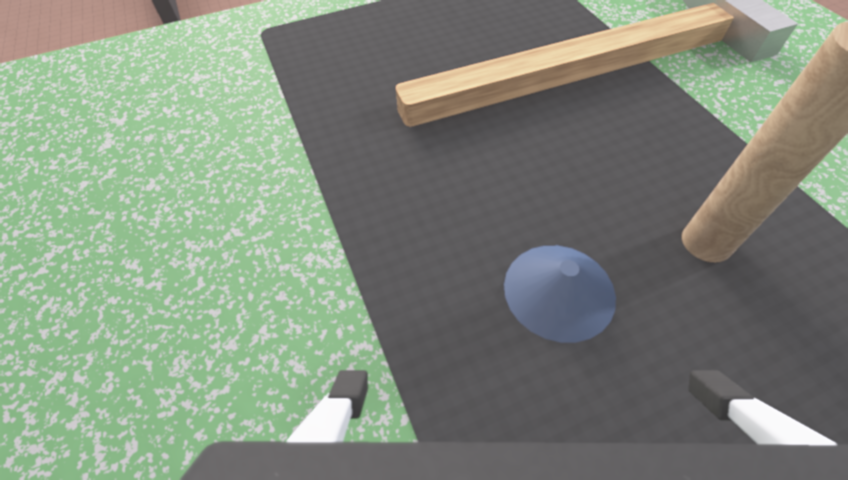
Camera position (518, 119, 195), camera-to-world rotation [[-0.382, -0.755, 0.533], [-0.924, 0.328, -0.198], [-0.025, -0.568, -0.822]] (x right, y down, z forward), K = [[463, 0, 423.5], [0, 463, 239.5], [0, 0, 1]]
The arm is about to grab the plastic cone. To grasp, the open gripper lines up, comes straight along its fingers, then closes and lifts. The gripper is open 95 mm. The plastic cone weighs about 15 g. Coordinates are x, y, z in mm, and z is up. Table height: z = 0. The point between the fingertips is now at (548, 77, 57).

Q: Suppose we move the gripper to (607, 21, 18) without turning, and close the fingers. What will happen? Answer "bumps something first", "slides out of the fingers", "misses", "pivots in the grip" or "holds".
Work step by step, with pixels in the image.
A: Open fingertips: (452, 243) and (661, 242)
Their height above the table: 18 mm
Way in: clear.
Between the pads: nothing. They close 4 mm to the side of it.
Answer: misses

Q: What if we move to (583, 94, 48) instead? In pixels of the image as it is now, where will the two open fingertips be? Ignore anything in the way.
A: (291, 314) and (564, 314)

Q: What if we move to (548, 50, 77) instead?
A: (451, 319) and (802, 318)

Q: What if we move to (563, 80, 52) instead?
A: (346, 346) and (641, 346)

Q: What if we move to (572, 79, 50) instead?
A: (340, 323) and (623, 323)
